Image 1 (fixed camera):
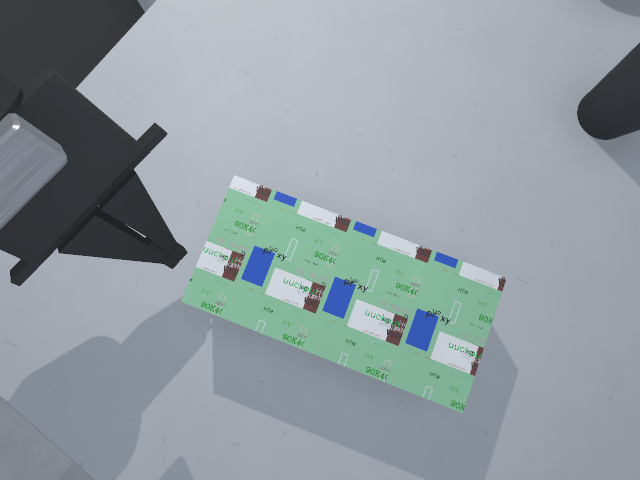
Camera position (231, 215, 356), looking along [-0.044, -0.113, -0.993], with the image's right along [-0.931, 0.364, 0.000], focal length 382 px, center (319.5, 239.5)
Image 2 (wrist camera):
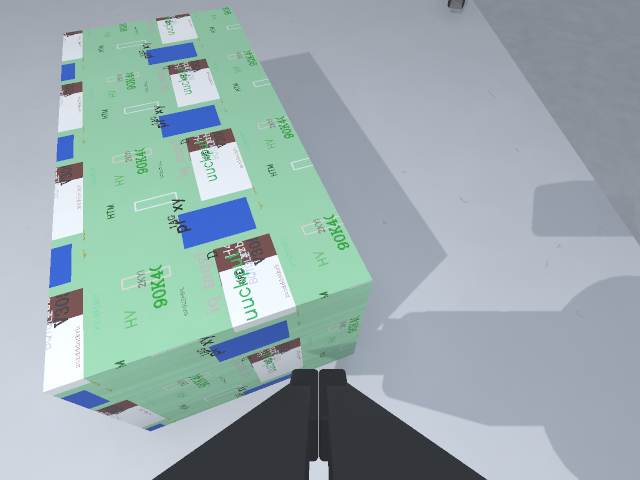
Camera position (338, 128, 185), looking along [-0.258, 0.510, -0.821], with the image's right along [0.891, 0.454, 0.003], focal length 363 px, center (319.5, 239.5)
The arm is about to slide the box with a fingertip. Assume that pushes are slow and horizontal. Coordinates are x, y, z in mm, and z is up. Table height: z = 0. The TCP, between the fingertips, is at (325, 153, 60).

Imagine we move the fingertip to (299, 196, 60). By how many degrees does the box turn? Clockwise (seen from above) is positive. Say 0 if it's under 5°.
-7
